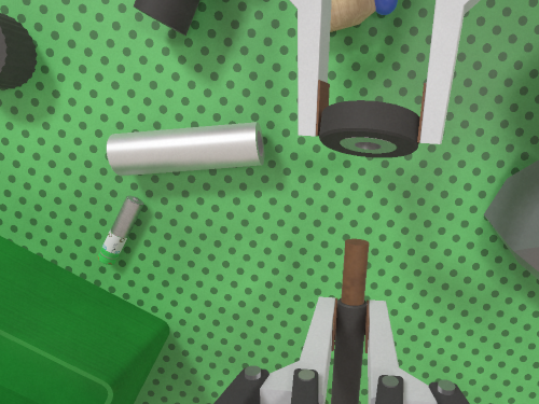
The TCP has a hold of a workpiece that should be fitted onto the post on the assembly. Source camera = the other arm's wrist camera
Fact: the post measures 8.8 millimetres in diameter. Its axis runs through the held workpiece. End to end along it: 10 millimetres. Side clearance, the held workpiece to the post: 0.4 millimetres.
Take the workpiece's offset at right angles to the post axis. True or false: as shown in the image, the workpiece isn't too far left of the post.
True
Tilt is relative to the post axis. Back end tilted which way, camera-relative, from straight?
Away from the camera.
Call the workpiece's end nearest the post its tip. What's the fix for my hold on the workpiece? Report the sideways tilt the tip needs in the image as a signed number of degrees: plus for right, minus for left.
2°
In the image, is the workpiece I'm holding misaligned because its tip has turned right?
No
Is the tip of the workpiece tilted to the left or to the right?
The tip is tilted to the left.
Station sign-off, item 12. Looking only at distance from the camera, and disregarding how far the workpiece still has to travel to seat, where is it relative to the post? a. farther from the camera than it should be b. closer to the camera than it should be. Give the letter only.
a
